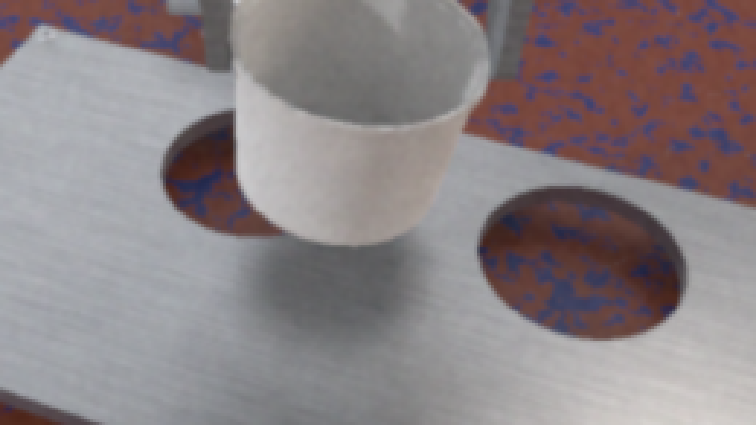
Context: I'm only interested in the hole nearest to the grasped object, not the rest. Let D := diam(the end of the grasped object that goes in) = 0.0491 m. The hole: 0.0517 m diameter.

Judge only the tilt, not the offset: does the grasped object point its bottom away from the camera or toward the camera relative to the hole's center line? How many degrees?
1° away
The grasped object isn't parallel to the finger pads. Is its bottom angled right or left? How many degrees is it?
6° left
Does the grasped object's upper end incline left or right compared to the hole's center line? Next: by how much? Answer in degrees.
6° right
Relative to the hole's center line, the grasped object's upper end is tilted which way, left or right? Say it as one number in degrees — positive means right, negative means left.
6
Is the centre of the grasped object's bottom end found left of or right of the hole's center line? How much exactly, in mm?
20.5 mm right
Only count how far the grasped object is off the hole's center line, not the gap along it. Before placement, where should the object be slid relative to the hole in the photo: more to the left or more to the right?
It should be slid more to the left.
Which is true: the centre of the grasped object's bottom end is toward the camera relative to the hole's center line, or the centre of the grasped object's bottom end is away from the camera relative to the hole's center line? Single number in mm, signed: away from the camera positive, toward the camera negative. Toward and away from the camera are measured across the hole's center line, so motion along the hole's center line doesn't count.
-20.3
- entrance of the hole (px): (257, 167)
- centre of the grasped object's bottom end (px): (337, 170)
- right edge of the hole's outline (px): (353, 168)
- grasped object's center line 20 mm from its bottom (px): (348, 107)
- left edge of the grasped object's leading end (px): (236, 162)
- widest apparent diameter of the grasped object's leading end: 201 px
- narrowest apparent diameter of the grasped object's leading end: 138 px
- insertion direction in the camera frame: [-0.01, 0.70, 0.71]
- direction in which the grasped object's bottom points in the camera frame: [-0.11, 0.69, 0.72]
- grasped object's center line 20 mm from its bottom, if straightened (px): (340, 106)
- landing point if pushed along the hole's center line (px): (334, 222)
